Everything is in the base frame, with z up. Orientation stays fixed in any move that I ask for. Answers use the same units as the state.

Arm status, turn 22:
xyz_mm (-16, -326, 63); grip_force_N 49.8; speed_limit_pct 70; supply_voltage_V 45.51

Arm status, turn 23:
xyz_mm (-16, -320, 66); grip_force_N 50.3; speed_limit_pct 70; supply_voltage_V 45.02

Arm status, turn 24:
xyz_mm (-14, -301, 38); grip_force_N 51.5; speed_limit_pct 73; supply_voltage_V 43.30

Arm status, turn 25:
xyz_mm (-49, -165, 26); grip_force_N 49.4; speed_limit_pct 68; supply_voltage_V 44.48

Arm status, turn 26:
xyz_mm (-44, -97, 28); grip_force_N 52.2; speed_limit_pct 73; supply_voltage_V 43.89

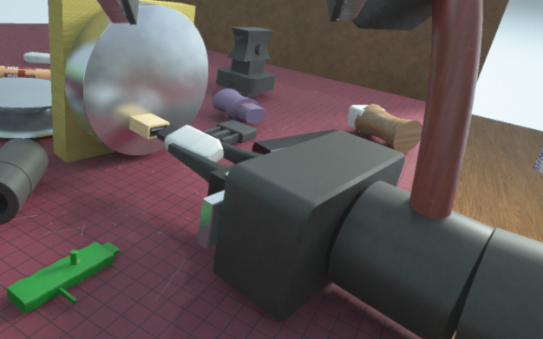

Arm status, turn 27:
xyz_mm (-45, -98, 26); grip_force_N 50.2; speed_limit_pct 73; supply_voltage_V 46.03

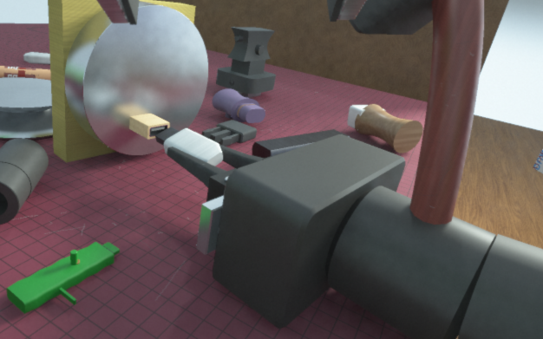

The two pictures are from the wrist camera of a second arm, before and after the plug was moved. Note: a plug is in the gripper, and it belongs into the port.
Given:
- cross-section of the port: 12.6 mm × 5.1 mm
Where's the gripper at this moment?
(-45, -98, 26)

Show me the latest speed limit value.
73%
